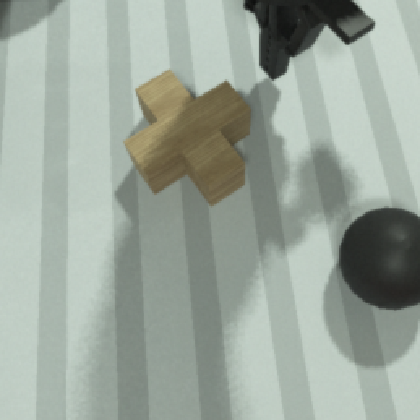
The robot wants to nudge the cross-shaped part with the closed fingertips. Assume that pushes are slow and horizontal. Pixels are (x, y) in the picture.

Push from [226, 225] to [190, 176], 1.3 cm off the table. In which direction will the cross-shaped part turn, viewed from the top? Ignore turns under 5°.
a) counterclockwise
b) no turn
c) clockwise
c
